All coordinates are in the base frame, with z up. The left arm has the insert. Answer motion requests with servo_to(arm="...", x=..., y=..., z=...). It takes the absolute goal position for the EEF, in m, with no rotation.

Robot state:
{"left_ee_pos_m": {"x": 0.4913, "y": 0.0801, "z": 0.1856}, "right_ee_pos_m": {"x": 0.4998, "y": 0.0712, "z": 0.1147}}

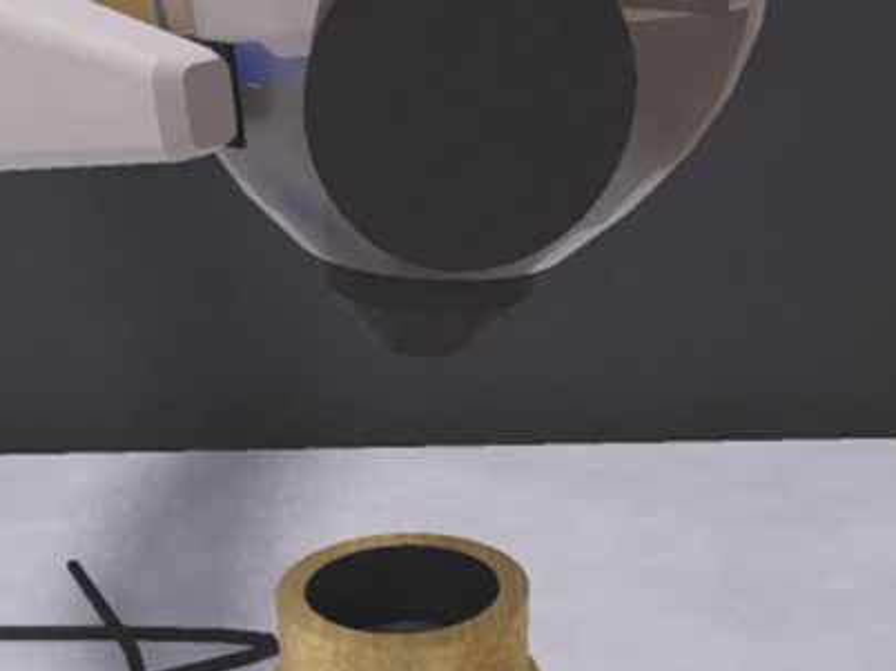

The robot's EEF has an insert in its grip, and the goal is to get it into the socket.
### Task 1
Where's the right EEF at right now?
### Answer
{"x": 0.4998, "y": 0.0712, "z": 0.1147}
